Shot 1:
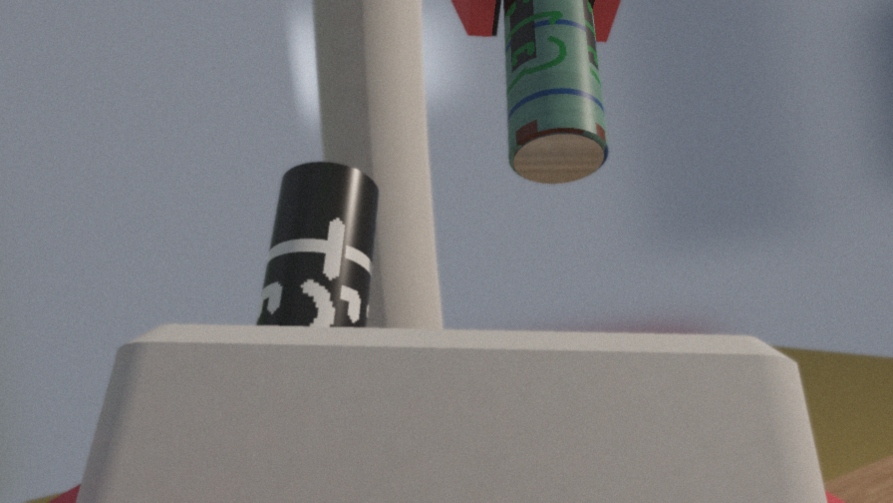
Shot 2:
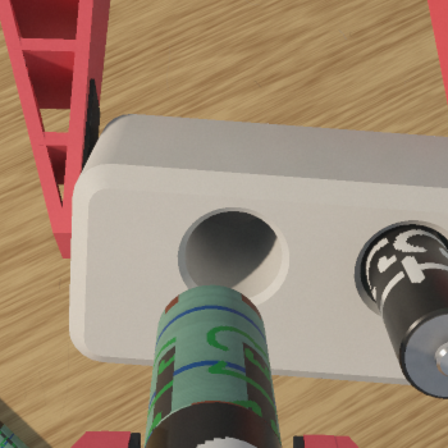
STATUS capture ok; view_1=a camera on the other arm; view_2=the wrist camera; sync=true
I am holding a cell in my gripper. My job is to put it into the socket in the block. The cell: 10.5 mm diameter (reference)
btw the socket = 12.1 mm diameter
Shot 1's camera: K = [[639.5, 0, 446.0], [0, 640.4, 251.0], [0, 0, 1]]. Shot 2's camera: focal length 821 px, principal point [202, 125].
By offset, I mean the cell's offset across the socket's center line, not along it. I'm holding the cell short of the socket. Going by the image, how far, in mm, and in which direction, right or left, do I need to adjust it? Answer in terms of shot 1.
2.8 mm, left
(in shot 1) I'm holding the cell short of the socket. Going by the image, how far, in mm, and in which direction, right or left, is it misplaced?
2.8 mm, right
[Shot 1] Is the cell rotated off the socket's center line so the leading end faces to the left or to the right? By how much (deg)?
1.0° right
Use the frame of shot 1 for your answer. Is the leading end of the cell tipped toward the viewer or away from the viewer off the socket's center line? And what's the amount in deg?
1.3° away
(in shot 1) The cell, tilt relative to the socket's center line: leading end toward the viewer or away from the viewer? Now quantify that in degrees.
1.3° away
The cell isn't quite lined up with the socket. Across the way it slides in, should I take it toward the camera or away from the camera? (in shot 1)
away
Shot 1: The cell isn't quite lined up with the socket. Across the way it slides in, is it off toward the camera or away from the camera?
toward
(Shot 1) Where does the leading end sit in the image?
[558, 160]
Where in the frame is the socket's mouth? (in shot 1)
[537, 360]
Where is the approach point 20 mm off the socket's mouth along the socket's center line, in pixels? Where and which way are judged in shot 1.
[532, 180]
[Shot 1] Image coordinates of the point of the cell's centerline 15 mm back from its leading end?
[550, 51]
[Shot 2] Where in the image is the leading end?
[211, 332]
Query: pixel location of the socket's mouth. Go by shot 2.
[233, 259]
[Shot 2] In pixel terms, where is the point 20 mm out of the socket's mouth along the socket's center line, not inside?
[236, 345]
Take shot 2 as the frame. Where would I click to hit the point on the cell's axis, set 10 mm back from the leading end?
[211, 390]
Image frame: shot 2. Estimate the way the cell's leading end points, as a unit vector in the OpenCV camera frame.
[0.00, -0.25, 0.97]
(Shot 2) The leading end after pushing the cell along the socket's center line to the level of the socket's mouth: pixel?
[213, 243]
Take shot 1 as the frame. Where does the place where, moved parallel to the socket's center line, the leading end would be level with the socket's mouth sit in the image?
[568, 354]
